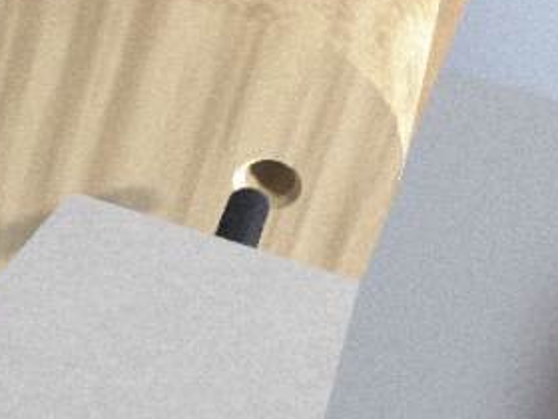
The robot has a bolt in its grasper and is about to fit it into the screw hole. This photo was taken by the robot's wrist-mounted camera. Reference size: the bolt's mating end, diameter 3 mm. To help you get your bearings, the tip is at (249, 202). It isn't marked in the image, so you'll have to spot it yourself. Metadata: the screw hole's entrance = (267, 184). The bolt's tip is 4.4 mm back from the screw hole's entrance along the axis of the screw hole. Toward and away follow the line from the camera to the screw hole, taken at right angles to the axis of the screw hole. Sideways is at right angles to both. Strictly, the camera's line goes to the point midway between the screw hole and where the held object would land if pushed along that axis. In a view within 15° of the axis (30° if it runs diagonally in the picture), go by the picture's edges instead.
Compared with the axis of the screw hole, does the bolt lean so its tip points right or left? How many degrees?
0 degrees

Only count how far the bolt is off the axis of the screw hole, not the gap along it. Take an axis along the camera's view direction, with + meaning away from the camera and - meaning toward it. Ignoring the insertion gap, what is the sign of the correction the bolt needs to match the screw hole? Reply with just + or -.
+

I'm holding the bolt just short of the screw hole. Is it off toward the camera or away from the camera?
It's off toward the camera.

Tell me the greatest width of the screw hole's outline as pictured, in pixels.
51 px

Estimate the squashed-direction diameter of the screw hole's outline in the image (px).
38 px

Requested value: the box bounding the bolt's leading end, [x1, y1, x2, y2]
[227, 185, 271, 218]

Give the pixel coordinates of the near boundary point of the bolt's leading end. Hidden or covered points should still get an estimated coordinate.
(255, 186)

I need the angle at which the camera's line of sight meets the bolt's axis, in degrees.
43 degrees

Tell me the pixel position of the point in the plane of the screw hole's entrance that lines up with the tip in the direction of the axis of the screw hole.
(264, 161)
